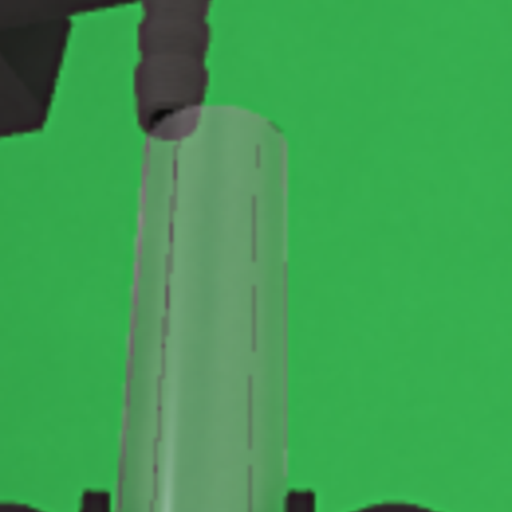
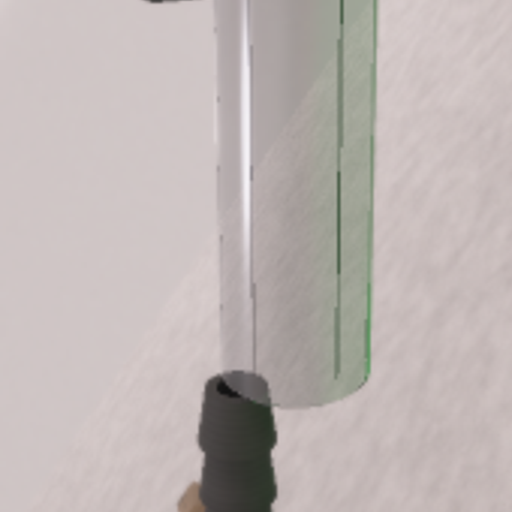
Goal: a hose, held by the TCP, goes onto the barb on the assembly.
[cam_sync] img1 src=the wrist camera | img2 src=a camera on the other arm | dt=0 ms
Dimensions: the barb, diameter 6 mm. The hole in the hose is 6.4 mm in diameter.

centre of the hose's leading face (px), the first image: (216, 148)
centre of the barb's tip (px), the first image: (168, 121)
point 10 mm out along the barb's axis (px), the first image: (160, 227)
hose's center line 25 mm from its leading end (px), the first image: (203, 439)
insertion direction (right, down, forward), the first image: [-0.01, -0.66, 0.76]
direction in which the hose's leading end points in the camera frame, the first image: [-0.01, -0.66, 0.76]
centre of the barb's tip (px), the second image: (236, 386)
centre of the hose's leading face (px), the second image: (295, 371)
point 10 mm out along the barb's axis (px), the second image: (234, 263)
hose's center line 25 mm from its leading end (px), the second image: (295, 50)
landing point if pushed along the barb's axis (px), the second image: (295, 372)
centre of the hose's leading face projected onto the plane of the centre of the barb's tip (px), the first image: (216, 147)
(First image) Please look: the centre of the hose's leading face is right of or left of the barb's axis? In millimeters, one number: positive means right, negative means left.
4
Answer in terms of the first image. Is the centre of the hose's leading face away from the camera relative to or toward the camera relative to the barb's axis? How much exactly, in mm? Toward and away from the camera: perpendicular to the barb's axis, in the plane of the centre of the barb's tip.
away, 3 mm
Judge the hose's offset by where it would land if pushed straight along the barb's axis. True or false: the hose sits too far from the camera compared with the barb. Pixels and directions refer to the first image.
True
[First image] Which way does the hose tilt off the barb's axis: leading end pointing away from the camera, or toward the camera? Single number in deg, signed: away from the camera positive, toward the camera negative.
0
